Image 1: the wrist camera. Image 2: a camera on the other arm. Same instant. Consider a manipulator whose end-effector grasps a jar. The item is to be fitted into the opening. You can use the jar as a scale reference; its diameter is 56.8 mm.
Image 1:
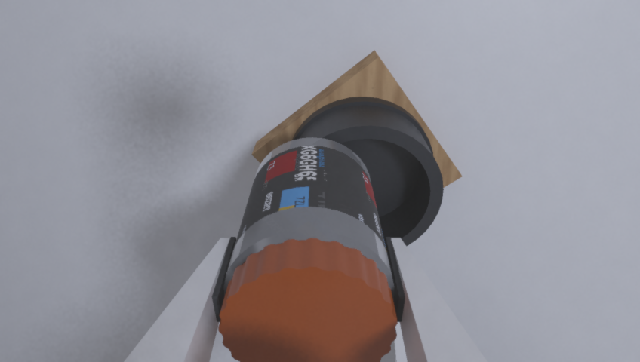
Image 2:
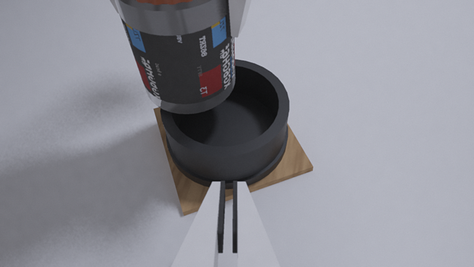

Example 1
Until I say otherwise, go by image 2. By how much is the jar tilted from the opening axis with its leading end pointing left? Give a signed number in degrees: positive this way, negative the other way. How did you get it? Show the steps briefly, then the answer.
Leading end at [190, 81]
50 mm back along its center line: [178, 11]
If it were straight, that would be at [177, 11]
The difference has a component of 1.0 px right
At about 1.96 px/mm, that's 1.0 / 1.96 = 0.5 mm
Its rear end leans asin(0.5 / 50) = 1° that way, so its leading end points left
So: 1

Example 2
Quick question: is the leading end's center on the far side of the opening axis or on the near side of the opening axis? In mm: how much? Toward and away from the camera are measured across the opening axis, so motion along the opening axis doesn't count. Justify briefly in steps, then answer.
Image 2: leading end at [190, 81], opening at [224, 101]
Image 1: leading end at [312, 189], opening at [363, 199]
Let g be the gap along the axis, d the offset away from image 2's camera, and s the offset to the right in image 2
s ≈ -19.3 mm
In image 2 it looks 14.4 mm out along the axis: 0.67 g + 0.74 d + 0.05 s = 14.4
In image 1 it looks -8.6 mm out along the axis: 0.56 g - 0.8 d - 0.23 s = -8.6
Solving: g = 2.8 mm, d = 18.2 mm
So: 18.2 mm to the far side

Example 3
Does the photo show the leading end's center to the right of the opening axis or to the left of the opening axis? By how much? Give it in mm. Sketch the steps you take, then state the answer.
Leading end at [190, 81], opening at [224, 101]
Gap along the axis ≈ 2.8 mm
Pushed straight in, it lands at [191, 84]
Its miss has a component of 30.7 px left
Scale that way ≈ 1.59 px/mm
Offset = 30.7 / 1.59 = 19.3 mm
So: 19.3 mm left
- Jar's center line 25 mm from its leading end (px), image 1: [311, 219]
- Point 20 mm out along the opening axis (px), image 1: [367, 222]
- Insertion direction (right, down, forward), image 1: [0.01, -0.51, 0.86]
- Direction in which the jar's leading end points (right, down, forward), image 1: [0.00, -0.51, 0.86]
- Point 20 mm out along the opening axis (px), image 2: [222, 78]
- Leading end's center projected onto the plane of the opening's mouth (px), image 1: [312, 186]

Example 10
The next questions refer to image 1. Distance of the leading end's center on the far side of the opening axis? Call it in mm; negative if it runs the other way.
-9.3

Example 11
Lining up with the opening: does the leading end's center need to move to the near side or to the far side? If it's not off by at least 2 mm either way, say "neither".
Far side
